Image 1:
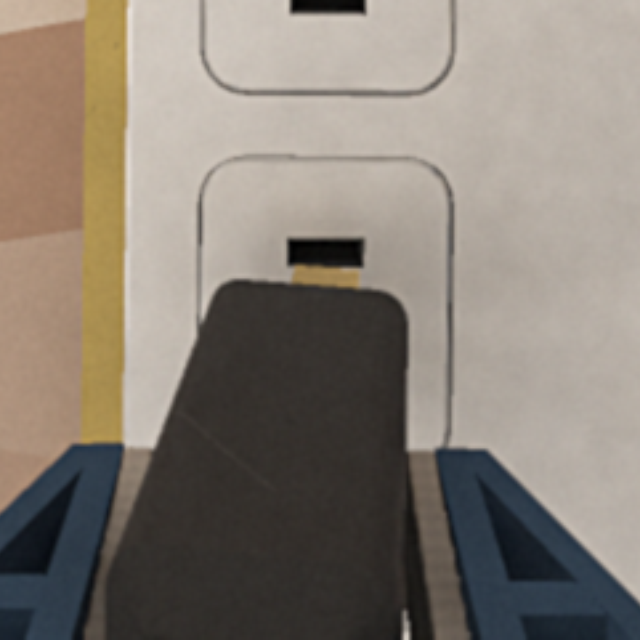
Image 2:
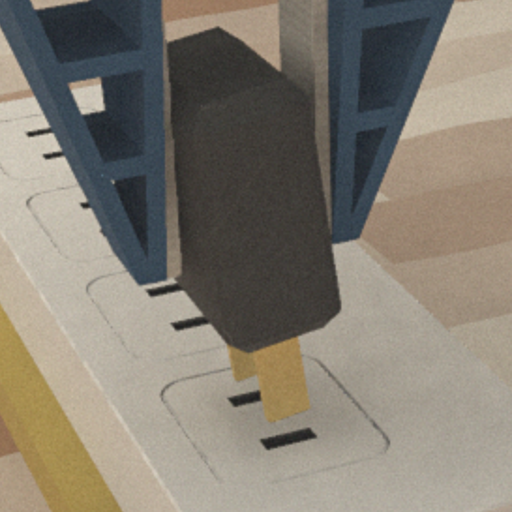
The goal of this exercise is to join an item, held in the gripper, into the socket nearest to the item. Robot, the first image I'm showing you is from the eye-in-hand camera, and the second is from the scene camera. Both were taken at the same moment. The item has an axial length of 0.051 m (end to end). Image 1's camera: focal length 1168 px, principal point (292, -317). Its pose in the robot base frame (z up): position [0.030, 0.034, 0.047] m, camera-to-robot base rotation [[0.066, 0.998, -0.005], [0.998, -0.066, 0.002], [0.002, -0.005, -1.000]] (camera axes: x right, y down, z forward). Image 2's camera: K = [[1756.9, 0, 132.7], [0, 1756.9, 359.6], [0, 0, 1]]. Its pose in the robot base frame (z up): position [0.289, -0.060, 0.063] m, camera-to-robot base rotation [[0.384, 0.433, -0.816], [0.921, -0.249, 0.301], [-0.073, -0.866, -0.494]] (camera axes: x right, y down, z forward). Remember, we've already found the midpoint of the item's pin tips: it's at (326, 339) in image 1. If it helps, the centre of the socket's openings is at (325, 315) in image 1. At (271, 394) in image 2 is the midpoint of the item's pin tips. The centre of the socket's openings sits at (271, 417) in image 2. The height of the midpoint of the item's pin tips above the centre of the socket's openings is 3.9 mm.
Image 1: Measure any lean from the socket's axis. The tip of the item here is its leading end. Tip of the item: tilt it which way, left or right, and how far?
7° to the left

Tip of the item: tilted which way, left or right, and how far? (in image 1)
7° to the right

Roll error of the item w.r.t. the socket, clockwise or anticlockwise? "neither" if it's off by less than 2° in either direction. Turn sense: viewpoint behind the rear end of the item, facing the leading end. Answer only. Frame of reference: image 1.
neither
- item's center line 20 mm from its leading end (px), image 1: (303, 474)
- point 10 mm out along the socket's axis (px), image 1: (328, 373)
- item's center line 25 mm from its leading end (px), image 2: (243, 242)
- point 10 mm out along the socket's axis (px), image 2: (269, 357)
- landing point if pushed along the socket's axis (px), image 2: (272, 417)
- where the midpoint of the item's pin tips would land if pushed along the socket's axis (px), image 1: (325, 317)

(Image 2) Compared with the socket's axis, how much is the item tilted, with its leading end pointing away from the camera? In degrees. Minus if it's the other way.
2

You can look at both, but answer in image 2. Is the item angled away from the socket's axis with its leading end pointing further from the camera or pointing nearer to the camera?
further
